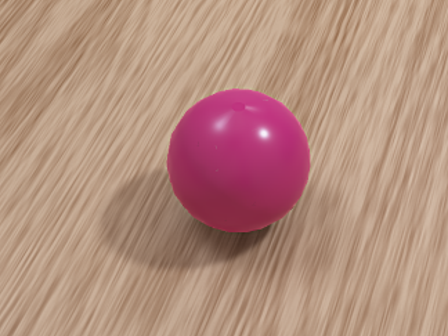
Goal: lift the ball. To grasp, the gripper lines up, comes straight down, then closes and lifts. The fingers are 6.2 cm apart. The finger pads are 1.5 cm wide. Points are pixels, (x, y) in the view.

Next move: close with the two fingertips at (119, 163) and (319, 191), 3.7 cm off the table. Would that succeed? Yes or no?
No
